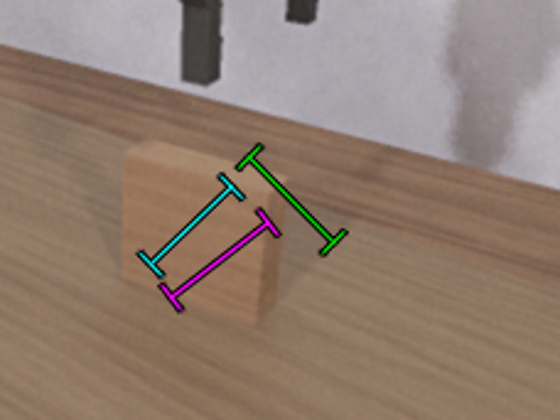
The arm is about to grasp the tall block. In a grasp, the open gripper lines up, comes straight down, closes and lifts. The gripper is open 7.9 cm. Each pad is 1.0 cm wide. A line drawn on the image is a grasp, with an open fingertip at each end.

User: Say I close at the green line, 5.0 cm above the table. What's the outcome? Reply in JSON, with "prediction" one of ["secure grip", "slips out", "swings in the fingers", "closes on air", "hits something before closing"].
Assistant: {"prediction": "slips out"}
